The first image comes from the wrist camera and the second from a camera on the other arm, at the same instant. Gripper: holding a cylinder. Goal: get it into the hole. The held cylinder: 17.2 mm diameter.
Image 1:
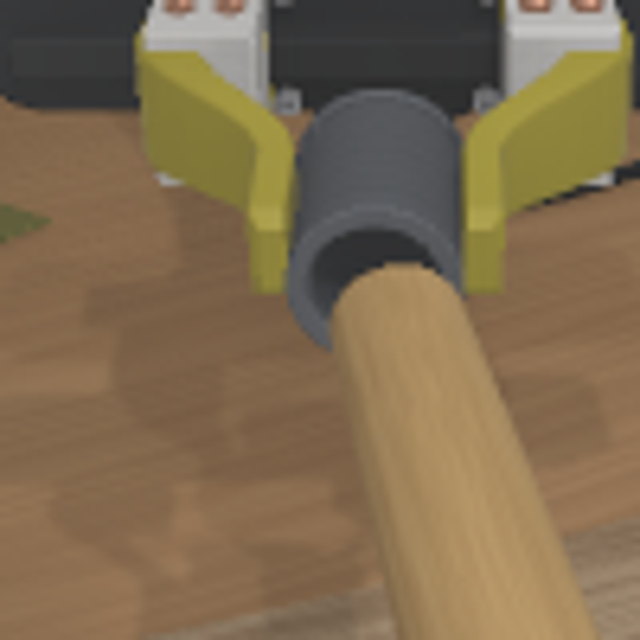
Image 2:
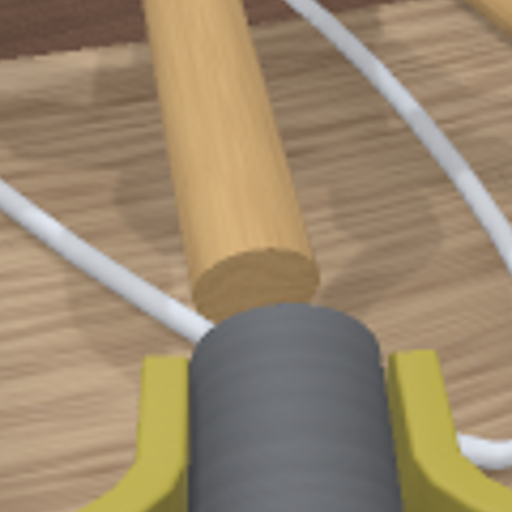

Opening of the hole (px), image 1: (374, 288)
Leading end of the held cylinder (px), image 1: (398, 327)
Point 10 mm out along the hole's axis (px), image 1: (372, 327)
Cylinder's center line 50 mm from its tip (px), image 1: (467, 547)
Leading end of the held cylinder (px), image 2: (256, 289)
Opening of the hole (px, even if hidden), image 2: (285, 362)
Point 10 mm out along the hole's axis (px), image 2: (281, 304)
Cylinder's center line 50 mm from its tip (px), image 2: (202, 51)
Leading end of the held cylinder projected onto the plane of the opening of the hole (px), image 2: (259, 357)
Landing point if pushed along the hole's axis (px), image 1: (399, 281)
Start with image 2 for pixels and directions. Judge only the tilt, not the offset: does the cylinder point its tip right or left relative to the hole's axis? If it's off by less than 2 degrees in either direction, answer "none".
Right
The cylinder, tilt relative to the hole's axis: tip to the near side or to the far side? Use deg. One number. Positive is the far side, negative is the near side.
+5.9
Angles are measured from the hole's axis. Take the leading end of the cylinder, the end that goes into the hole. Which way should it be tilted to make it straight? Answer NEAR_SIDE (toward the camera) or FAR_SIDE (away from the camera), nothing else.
NEAR_SIDE
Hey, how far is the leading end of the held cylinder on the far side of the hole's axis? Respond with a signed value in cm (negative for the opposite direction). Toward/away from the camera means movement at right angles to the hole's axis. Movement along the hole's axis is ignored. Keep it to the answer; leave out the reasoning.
-0.13
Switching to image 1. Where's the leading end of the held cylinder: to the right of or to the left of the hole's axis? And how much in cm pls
Right, 0.32 cm
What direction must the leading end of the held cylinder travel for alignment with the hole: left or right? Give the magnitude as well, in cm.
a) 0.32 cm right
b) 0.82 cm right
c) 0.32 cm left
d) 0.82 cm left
c
